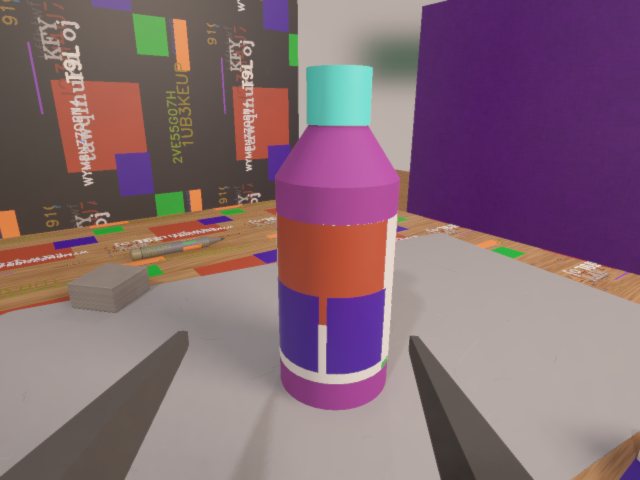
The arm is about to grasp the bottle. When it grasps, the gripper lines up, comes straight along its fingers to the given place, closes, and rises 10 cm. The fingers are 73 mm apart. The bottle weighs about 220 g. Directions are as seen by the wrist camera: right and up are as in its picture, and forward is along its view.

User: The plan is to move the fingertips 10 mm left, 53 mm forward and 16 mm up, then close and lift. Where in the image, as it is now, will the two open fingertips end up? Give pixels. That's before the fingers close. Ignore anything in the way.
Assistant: (204, 276) and (361, 278)

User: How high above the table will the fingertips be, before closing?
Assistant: 62 mm

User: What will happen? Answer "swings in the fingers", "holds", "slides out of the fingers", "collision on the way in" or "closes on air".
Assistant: collision on the way in

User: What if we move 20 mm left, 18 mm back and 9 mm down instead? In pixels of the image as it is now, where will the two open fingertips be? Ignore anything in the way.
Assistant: (97, 384) and (351, 390)

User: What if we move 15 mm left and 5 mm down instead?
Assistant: (143, 352) and (363, 357)

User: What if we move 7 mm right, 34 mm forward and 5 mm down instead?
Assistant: (230, 329) and (406, 333)

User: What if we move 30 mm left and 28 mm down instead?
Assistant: (99, 420) and (318, 426)
